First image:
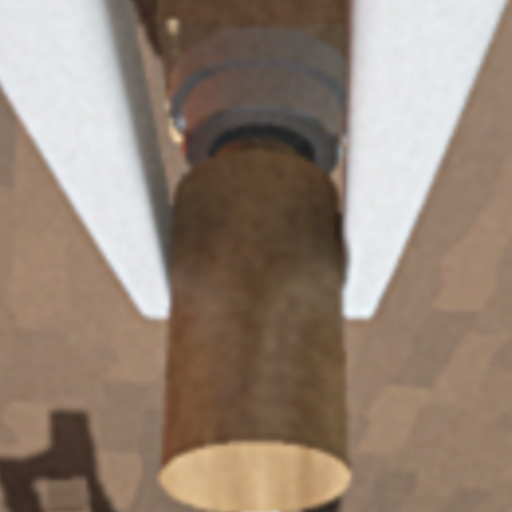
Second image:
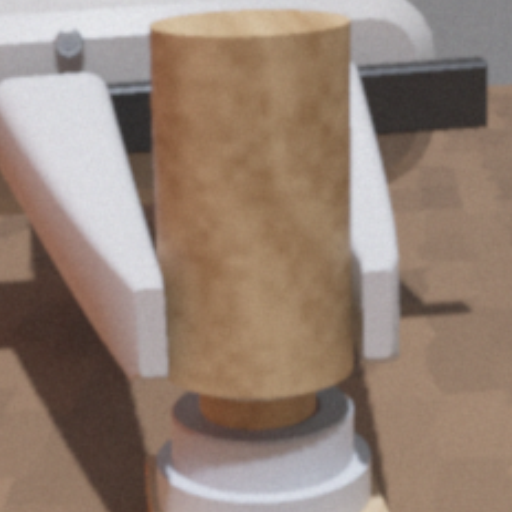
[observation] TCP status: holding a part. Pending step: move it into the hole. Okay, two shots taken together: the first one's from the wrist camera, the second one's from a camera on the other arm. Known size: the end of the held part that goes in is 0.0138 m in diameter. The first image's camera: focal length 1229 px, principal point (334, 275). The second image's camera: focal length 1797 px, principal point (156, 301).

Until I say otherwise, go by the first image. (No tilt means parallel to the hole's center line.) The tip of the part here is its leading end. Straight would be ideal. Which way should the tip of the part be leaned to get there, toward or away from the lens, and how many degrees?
Toward the lens, 3°
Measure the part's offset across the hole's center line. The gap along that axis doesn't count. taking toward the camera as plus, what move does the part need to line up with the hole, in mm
+2.5 mm
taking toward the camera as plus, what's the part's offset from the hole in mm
-2.5 mm
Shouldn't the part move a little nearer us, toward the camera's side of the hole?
Yes
